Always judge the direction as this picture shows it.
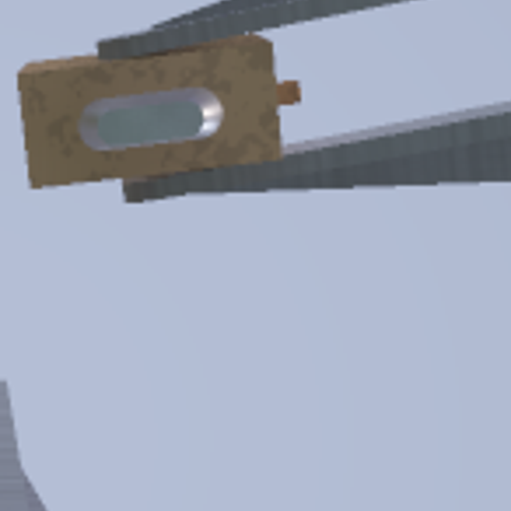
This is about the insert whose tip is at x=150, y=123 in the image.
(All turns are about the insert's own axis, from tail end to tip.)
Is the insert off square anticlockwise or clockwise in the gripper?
clockwise
